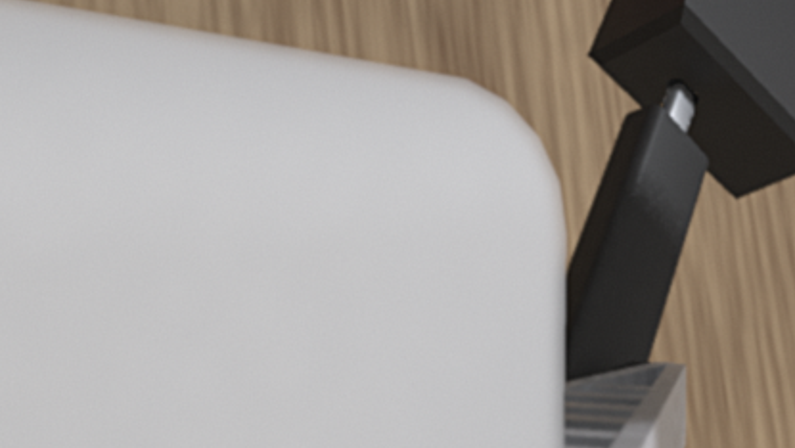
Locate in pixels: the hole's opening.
[683, 92]
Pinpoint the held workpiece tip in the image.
[683, 91]
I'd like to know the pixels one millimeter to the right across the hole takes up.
9.6
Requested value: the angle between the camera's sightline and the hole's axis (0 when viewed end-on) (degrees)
45 degrees
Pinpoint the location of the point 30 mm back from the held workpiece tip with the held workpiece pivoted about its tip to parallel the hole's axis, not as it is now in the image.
[605, 323]
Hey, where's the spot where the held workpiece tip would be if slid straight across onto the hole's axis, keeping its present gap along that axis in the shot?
[680, 99]
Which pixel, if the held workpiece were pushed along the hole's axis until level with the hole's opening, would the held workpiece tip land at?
[685, 85]
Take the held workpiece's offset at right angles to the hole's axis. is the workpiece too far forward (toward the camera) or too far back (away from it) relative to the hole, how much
too far forward, 1 mm
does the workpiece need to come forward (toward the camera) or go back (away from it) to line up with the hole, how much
back, 1 mm
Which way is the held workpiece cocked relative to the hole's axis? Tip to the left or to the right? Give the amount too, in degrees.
0 degrees
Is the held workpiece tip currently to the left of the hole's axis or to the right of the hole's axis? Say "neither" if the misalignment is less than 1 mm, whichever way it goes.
neither
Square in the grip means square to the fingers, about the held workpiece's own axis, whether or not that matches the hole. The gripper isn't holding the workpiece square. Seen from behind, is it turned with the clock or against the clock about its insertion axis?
It's turned against the clock.
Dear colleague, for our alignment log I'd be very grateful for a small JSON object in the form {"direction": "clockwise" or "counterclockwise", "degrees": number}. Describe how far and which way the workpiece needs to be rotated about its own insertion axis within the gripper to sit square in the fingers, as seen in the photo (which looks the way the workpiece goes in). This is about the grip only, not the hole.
{"direction": "clockwise", "degrees": 23}
